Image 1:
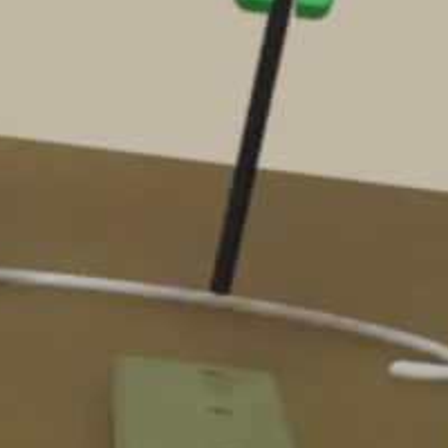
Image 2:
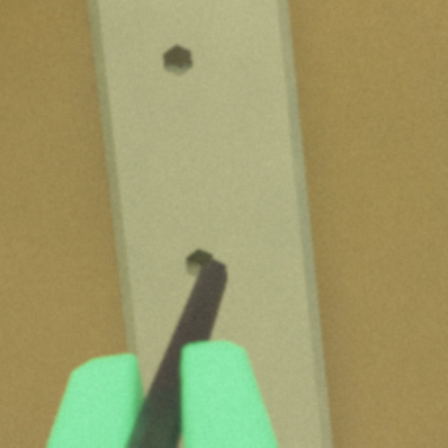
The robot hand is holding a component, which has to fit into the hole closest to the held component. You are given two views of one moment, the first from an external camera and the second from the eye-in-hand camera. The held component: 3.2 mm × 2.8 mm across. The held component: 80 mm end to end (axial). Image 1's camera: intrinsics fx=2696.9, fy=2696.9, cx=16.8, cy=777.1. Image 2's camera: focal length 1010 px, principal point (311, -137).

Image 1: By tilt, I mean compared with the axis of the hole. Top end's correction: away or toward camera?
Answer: away
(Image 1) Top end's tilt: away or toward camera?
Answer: toward
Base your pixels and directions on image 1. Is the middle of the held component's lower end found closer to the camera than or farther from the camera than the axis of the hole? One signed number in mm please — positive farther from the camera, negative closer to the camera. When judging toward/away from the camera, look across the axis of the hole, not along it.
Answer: -6.9
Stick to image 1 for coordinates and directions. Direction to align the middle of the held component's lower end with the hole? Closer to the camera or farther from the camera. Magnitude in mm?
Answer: farther, 6.9 mm
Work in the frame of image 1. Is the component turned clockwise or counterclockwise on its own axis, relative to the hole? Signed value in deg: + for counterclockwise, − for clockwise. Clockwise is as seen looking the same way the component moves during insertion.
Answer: 0
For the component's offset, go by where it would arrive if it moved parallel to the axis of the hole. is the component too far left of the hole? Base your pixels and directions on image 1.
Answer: yes
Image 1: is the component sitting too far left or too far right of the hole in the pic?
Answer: too far left
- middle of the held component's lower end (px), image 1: (219, 292)
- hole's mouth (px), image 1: (218, 411)
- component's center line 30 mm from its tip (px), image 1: (265, 77)
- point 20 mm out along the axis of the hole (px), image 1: (238, 267)
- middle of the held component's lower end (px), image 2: (214, 273)
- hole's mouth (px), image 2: (199, 264)
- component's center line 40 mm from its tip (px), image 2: (167, 403)
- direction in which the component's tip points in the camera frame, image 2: [-0.01, 0.17, 0.99]
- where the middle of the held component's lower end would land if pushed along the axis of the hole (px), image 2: (215, 209)
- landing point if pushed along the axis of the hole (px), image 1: (201, 419)
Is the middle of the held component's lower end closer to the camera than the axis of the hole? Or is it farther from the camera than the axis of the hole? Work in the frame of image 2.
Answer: closer
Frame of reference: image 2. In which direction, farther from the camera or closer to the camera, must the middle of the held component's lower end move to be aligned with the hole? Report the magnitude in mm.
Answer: farther, 7.0 mm
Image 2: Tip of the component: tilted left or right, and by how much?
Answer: Right by 5°
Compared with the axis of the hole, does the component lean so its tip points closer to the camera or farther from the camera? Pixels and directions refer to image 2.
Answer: farther
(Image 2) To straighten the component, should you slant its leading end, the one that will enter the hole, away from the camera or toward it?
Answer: toward
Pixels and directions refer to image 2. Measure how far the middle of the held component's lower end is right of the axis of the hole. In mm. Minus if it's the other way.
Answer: 1.8
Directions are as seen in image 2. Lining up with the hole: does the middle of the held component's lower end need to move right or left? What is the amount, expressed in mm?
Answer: left, 1.8 mm
